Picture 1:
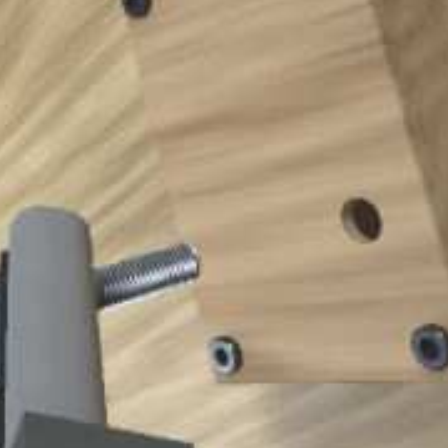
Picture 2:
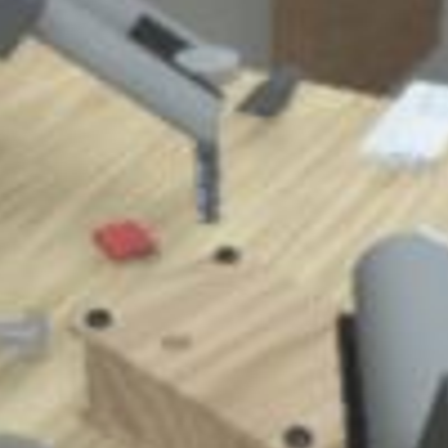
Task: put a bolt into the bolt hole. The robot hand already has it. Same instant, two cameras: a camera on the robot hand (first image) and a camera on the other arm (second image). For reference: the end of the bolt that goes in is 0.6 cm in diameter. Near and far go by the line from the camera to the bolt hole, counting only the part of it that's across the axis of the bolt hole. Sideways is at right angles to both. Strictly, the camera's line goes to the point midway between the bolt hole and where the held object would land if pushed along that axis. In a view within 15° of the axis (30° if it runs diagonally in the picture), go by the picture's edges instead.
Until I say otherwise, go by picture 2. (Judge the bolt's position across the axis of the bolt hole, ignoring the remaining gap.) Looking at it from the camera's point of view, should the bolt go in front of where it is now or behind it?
front

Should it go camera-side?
Yes.

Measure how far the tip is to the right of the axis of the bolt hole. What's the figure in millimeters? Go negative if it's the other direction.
8

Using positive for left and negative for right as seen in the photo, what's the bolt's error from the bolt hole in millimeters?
-8 mm
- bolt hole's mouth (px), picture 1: [361, 220]
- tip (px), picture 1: [187, 262]
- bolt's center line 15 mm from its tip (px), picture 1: [113, 285]
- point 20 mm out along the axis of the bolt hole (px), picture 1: [281, 246]
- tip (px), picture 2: [208, 219]
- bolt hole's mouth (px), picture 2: [175, 342]
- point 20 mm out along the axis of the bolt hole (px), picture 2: [173, 269]
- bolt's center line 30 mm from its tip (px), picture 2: [206, 99]
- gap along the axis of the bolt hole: 29 mm
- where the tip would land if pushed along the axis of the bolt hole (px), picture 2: [210, 326]
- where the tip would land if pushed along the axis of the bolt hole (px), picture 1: [307, 224]
